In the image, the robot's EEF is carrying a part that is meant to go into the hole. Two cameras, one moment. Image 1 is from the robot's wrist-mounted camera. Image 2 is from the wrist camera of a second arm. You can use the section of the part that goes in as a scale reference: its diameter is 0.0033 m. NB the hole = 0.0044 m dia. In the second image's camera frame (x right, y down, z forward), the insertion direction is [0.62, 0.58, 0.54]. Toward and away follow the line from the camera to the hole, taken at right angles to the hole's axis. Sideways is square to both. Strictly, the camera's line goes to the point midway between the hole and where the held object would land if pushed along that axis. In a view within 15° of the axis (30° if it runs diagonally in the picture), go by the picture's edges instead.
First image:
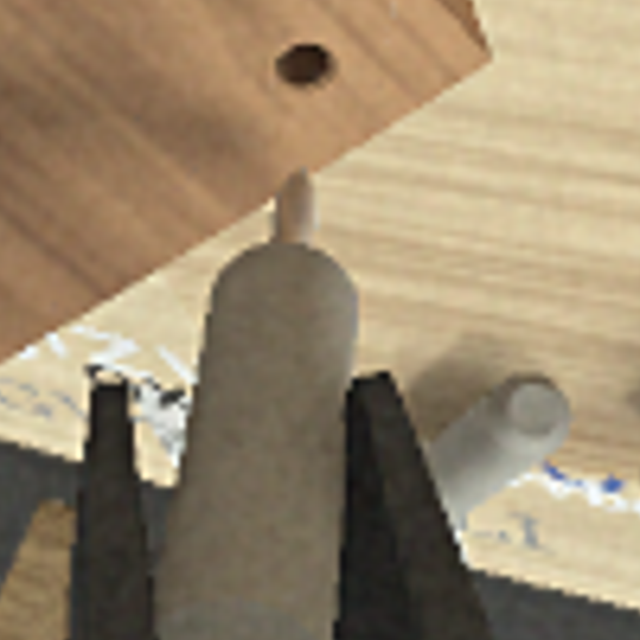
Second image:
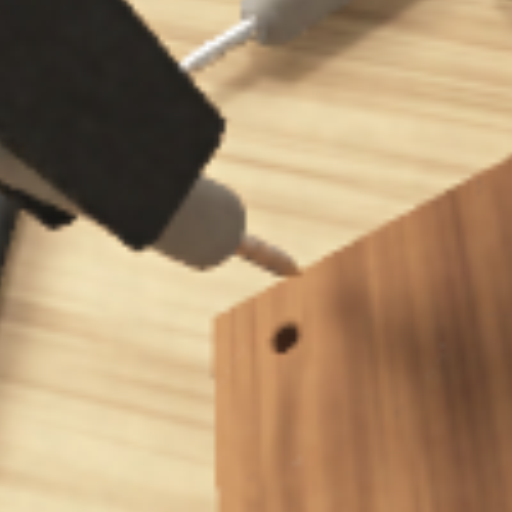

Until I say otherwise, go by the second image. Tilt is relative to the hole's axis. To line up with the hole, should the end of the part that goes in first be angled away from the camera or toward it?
toward
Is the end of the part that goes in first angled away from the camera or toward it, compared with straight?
away
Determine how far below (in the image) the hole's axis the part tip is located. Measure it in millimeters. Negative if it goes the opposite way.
-7
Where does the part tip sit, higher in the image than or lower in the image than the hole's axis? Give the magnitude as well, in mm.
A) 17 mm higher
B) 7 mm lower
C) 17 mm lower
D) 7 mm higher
D
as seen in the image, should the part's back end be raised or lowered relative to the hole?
it should be raised.
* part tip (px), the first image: (300, 167)
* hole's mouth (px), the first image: (304, 68)
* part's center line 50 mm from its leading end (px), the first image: (251, 551)
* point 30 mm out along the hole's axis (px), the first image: (376, 354)
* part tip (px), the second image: (301, 273)
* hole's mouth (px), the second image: (284, 336)
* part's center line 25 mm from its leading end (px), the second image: (190, 218)
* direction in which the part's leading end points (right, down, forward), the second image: [0.56, 0.31, 0.77]
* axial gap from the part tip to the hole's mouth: 3 mm
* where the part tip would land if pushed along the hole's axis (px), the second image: (314, 285)
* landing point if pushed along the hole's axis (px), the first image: (294, 143)
